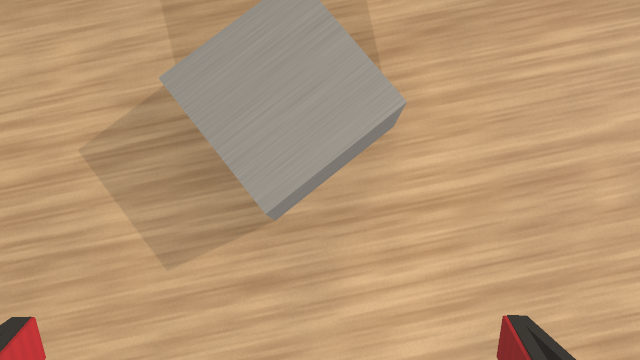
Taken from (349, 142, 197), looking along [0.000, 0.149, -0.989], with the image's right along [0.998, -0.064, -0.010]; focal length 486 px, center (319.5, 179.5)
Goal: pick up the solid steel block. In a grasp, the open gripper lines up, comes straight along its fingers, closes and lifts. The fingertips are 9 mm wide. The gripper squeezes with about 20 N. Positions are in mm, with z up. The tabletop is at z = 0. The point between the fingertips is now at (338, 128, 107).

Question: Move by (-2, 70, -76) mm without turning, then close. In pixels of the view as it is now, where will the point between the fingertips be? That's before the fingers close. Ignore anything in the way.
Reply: (278, 95)

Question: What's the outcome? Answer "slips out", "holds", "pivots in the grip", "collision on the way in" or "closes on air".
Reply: collision on the way in
